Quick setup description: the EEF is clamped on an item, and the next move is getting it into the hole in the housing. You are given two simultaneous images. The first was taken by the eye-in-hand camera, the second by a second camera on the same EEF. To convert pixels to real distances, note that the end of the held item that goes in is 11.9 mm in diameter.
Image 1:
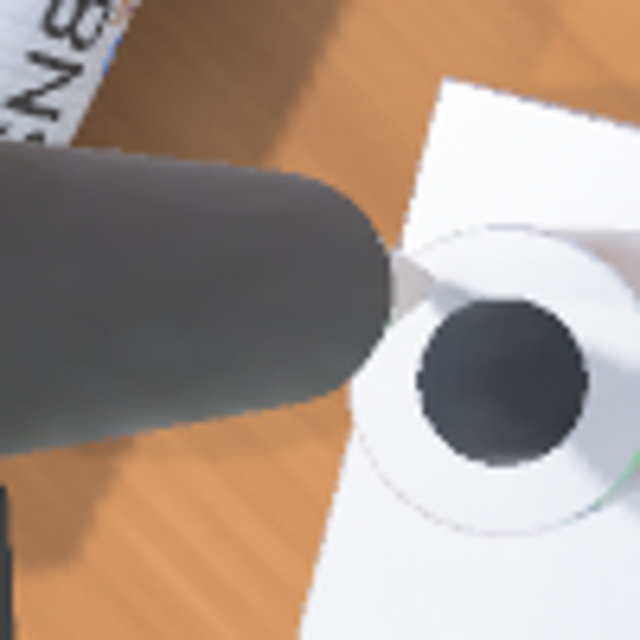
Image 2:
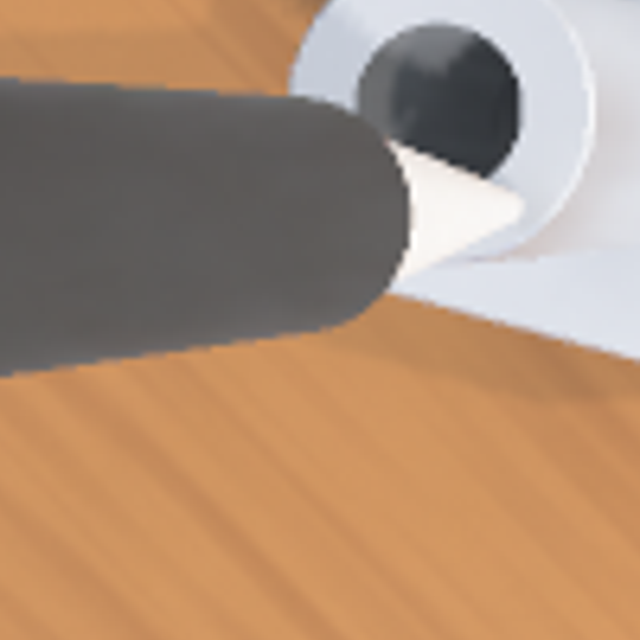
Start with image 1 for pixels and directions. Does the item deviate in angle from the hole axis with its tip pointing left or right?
Left
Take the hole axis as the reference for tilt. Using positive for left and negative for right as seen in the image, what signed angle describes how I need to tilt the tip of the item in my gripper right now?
-3°
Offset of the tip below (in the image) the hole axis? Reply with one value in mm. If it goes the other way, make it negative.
-7
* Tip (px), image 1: (418, 284)
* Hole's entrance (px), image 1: (502, 381)
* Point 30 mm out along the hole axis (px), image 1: (383, 403)
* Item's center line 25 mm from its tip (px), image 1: (330, 287)
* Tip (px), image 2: (506, 206)
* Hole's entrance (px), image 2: (438, 108)
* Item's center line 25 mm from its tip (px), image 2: (379, 211)
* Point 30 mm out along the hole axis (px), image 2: (298, 96)
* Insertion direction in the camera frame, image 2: [0.07, -0.03, 1.00]
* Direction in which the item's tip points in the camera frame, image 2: [0.12, -0.03, 0.99]
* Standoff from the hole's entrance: 2 mm
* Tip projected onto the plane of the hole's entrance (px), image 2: (513, 206)
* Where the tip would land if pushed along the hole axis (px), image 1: (426, 284)
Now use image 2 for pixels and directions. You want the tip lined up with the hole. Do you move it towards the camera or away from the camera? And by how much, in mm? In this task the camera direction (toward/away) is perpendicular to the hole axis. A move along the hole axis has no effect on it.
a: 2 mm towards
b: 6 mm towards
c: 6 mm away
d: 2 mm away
c
